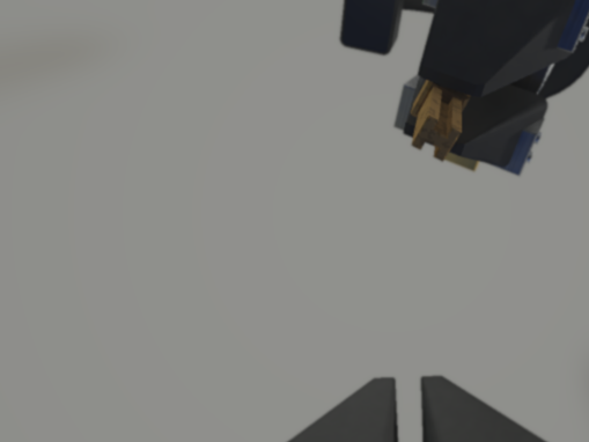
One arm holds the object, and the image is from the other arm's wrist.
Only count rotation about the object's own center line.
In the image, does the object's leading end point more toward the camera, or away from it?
Toward

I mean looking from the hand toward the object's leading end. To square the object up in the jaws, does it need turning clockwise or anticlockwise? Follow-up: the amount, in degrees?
Clockwise, 14 degrees

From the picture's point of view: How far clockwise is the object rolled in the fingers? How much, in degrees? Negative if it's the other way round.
14

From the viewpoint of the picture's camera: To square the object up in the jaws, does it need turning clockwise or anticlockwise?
Anticlockwise
